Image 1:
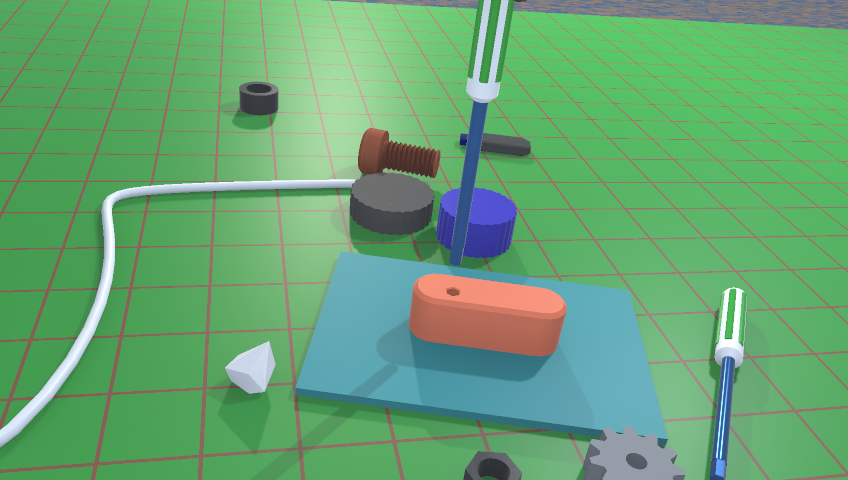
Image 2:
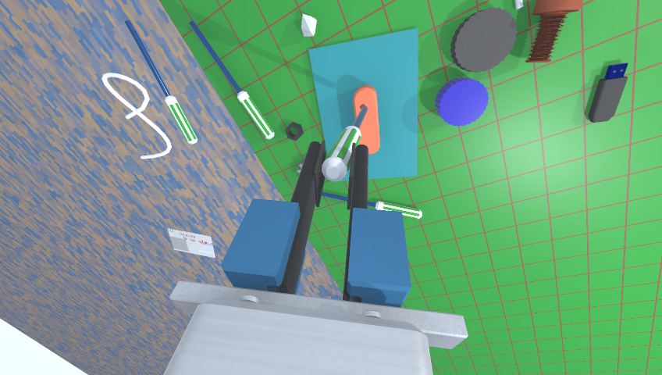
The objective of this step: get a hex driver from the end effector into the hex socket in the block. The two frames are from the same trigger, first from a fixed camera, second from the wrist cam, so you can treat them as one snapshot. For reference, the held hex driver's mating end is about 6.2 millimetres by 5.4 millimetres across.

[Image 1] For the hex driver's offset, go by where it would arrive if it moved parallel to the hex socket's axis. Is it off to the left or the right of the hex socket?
left

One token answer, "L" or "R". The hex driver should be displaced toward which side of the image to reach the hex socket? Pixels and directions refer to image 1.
R

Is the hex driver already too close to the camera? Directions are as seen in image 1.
No

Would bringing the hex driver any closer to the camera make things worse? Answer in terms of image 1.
No

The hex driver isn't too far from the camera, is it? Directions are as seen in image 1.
Yes, it is.

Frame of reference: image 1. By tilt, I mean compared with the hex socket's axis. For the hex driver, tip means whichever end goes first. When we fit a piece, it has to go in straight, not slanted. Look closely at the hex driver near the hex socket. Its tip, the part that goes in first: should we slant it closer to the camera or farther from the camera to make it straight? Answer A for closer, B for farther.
A

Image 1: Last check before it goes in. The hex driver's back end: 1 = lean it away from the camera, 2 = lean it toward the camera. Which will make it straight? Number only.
1
